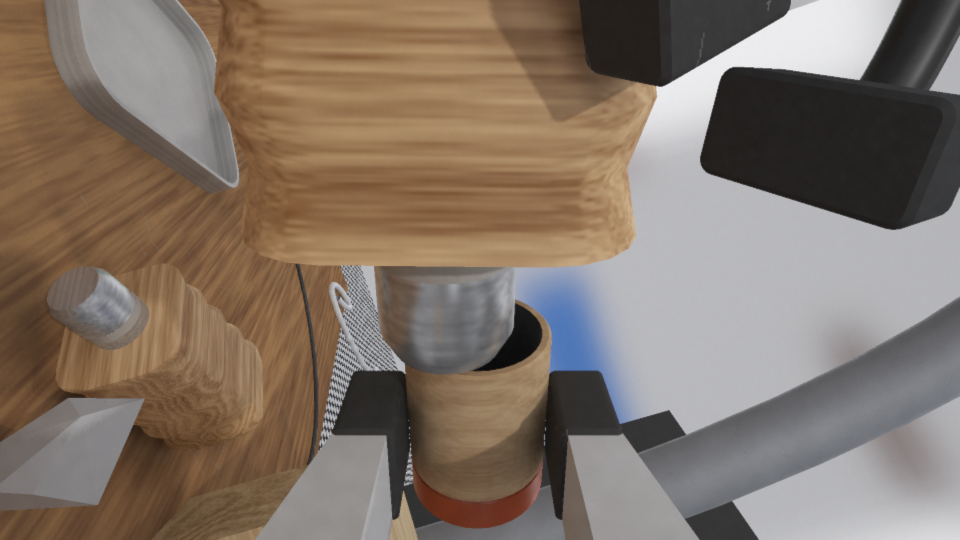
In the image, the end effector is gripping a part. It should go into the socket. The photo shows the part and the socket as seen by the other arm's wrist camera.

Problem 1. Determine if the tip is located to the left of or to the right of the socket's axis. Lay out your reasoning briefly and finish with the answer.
Tip at (447, 340), socket at (477, 329)
Gap along the axis ≈ 0.3 mm
Pushed straight in, it lands at (447, 341)
Its miss has a component of 30.4 px left
Scale that way ≈ 6.94 px/mm
Offset = 30.4 / 6.94 = 4.4 mm
=> Left
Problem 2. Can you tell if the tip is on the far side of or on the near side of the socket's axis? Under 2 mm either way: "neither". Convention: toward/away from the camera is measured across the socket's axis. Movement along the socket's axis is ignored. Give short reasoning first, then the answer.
Tip at (447, 340), socket at (477, 329)
Gap along the axis ≈ 0.3 mm
Pushed straight in, it lands at (447, 341)
Its miss has a component of 11.2 px to the near side
Scale that way ≈ 4.05 px/mm
Offset = 11.2 / 4.05 = 2.8 mm
=> Near side
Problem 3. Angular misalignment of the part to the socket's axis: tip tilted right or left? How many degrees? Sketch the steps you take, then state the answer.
Tip at (447, 340)
30 mm back along its center line: (443, 130)
If it were straight, that would be at (440, 131)
The difference has a component of 2.9 px right
At about 8.49 px/mm, that's 2.9 / 8.49 = 0.3 mm
Its tail end leans asin(0.3 / 30) = 1° that way, so its tip points left
=> 1° left
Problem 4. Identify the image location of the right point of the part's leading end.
(500, 339)
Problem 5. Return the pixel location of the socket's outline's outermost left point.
(412, 331)
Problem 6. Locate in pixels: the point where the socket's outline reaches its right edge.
(541, 328)
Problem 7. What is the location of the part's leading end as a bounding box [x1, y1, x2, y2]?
[392, 311, 500, 374]
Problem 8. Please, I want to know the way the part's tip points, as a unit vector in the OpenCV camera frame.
[-0.01, 0.89, 0.46]
